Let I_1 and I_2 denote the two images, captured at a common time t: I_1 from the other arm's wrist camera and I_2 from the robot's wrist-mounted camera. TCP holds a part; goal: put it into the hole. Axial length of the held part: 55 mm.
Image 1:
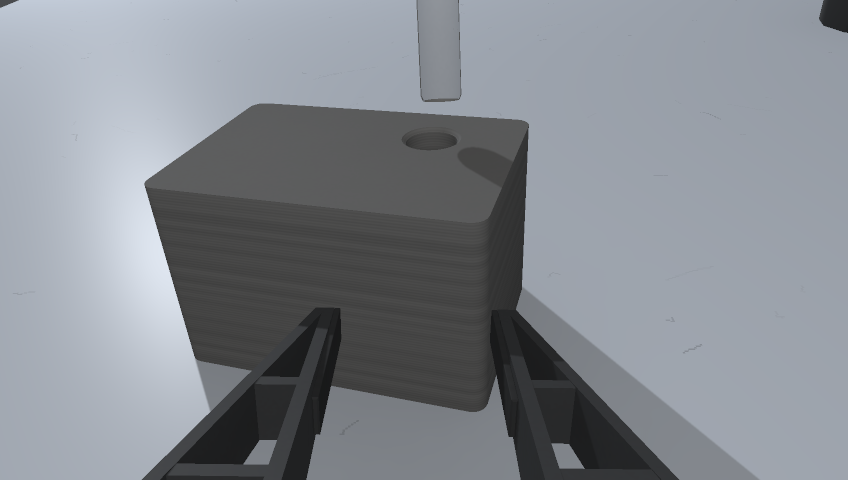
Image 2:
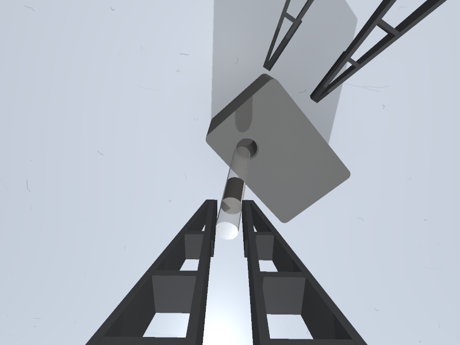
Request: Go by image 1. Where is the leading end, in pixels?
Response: (441, 100)
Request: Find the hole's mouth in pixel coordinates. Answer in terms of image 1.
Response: (431, 138)
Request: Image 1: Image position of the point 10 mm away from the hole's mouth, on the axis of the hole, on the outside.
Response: (429, 92)
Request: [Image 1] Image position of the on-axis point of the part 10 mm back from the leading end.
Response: (439, 50)
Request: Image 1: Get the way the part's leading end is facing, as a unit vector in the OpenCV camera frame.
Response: [0.05, 0.95, 0.30]
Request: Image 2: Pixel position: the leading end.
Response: (242, 153)
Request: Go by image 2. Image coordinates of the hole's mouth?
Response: (246, 148)
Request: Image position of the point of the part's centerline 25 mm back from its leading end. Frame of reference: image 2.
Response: (236, 182)
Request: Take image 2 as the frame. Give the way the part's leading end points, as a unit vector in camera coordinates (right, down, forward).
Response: [0.13, -0.55, 0.82]
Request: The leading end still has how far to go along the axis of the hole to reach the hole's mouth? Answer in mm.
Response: 7.7 mm
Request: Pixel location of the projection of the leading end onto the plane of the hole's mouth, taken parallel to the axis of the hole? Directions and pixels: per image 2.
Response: (241, 148)
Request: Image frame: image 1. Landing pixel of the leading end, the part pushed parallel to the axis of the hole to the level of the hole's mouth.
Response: (442, 134)
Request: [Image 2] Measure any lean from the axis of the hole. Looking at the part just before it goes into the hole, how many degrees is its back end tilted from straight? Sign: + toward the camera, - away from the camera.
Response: -11°
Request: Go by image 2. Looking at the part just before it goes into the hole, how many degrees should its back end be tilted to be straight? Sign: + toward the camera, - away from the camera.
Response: +11°
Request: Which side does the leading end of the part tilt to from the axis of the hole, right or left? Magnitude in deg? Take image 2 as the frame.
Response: 9° right
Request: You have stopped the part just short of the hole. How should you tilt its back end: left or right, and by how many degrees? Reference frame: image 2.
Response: Right, 9°
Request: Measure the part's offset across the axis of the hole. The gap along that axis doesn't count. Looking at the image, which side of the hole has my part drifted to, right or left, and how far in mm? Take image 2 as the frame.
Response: Left, 2.8 mm
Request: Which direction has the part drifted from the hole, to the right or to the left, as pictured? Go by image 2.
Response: It has drifted to the left.
